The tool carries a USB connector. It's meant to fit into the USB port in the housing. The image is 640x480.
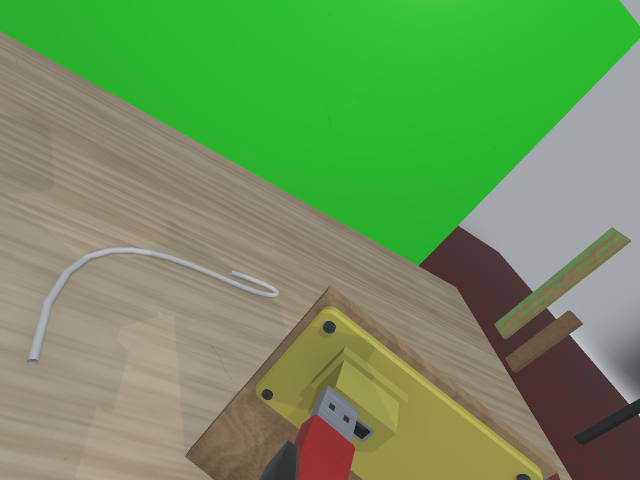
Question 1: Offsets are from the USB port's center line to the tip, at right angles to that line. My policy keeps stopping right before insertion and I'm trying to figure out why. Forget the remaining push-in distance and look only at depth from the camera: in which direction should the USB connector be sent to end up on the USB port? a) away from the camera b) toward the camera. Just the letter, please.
a
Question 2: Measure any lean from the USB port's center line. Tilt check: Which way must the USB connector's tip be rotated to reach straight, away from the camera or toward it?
The tip must be rotated 2.9° away from the camera.
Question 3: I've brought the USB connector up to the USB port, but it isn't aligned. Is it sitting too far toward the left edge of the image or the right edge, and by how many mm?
The left edge, 4.9 mm
